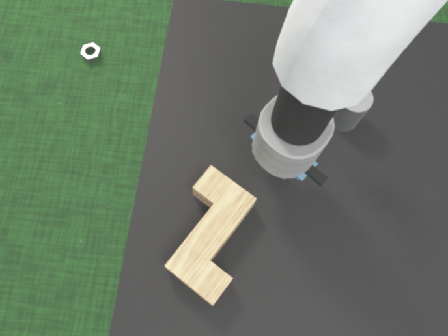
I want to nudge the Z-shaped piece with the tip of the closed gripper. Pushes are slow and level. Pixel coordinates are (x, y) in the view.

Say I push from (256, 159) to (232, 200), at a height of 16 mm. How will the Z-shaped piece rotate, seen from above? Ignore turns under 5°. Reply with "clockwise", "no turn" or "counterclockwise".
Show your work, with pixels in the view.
In the view, it goes mostly down.
The center of mass is at (211, 233).
The push's line passes through the center of mass.
Pushing down, through the center of mass, slides it with almost no turn.
Answer: no turn
